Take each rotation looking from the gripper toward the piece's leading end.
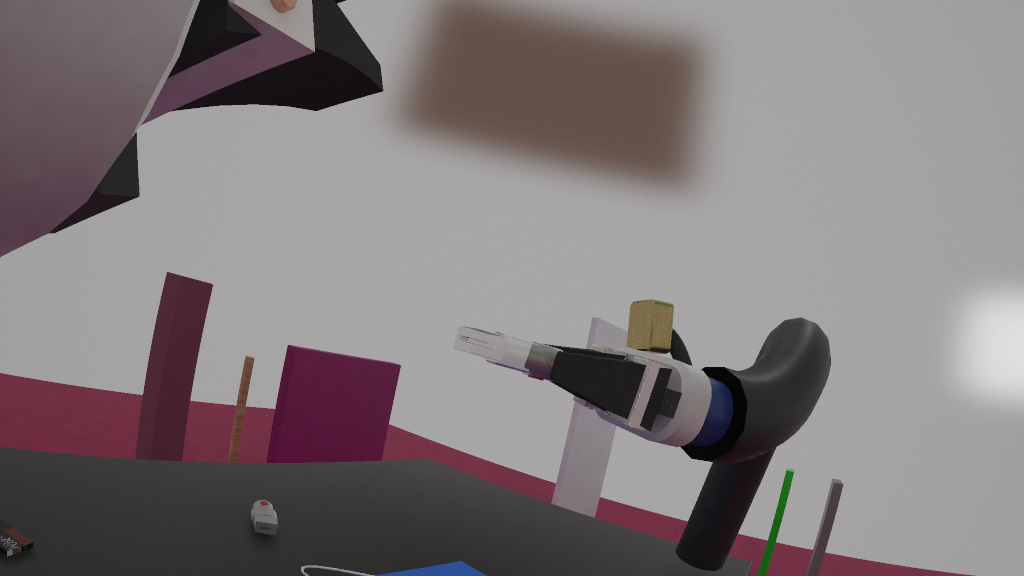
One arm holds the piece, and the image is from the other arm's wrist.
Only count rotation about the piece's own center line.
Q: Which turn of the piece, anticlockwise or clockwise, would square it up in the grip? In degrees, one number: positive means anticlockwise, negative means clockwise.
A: 4
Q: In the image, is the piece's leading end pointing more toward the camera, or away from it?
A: toward
